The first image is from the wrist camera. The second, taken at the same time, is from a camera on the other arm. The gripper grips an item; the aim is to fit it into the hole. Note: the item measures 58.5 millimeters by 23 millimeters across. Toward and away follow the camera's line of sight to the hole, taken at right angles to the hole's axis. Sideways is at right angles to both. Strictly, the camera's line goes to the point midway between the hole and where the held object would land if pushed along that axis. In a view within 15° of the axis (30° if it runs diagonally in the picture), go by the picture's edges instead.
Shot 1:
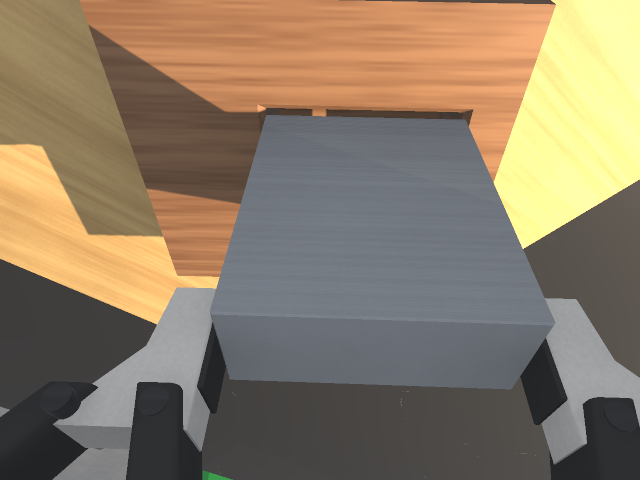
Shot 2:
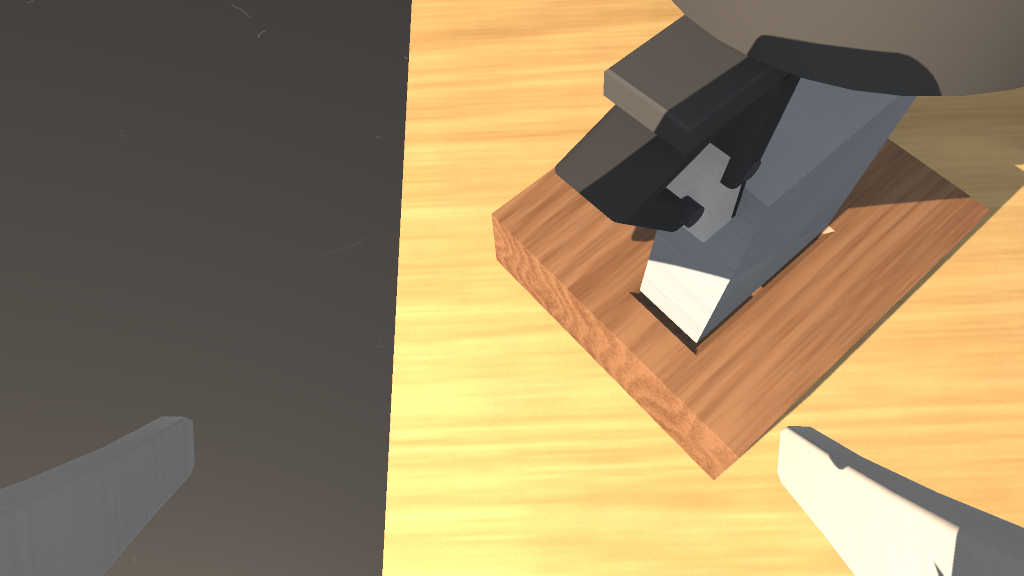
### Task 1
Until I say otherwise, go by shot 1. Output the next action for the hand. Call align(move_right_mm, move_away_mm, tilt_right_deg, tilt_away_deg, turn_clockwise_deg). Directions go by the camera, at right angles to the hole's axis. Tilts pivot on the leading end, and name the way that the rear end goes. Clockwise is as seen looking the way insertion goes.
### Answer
align(-0.3, -0.1, 0, 0, 0)
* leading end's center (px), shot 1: (362, 151)
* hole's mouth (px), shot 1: (361, 148)
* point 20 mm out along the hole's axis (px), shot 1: (363, 185)
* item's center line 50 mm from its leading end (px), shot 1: (369, 267)
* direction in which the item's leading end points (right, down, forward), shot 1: [0.03, -0.69, 0.72]
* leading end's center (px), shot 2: (733, 259)
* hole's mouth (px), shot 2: (733, 260)
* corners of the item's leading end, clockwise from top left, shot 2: (639, 290), (767, 183), (824, 228), (696, 343)
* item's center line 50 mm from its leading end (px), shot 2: (784, 160)
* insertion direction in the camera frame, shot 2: [0.03, 0.45, 0.89]
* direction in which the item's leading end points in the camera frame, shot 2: [0.03, 0.45, 0.89]
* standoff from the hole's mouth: 1 mm
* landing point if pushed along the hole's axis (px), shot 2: (732, 261)
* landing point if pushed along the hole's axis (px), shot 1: (362, 148)
